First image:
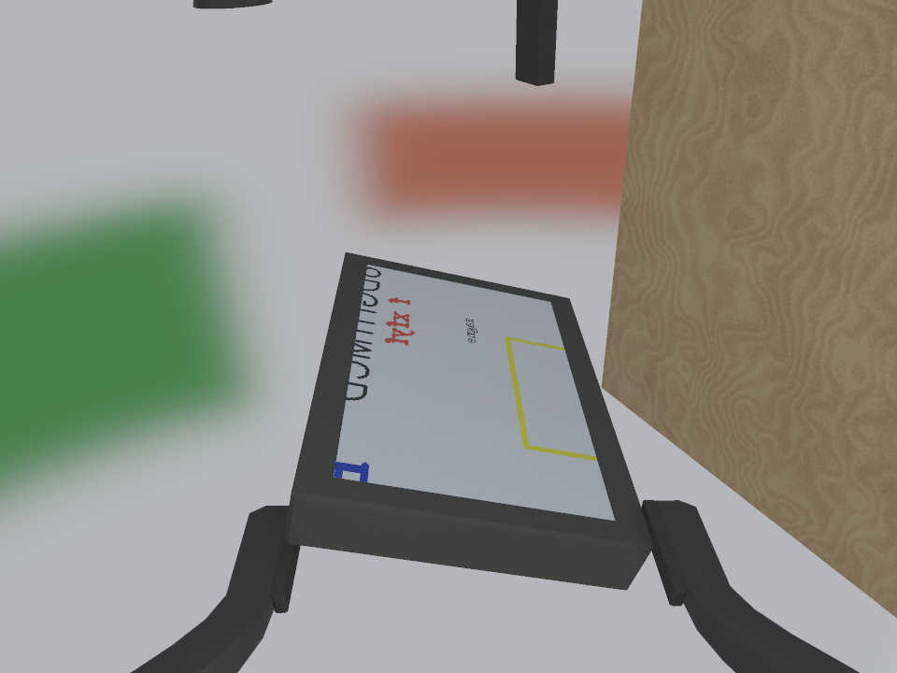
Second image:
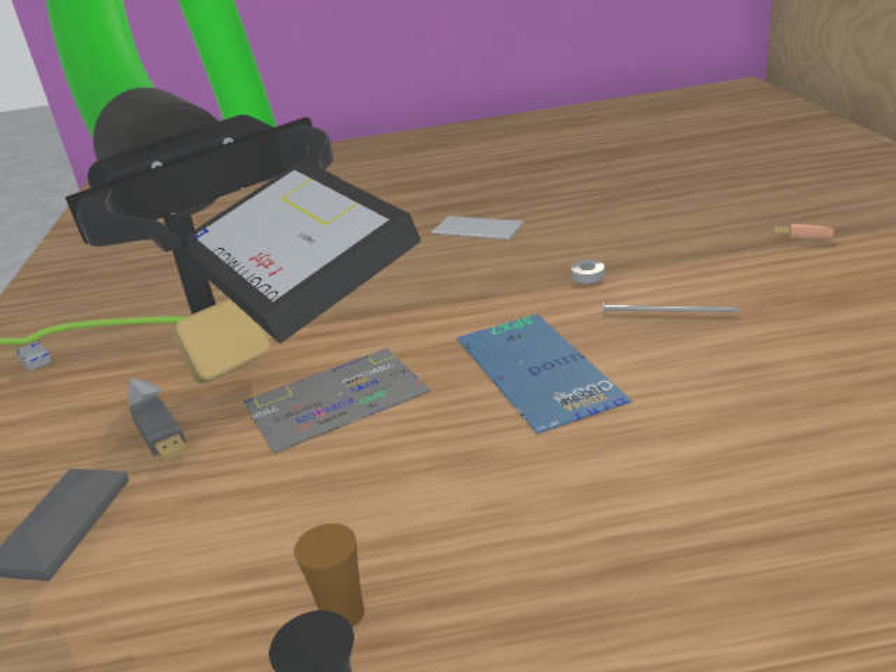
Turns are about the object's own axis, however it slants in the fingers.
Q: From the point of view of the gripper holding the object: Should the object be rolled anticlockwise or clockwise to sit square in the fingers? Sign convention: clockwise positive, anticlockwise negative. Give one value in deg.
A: -13
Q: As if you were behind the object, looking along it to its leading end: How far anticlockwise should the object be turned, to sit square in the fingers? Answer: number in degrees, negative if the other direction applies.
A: 13
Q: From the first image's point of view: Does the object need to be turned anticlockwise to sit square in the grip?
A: Yes
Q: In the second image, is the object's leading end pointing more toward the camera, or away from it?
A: Toward
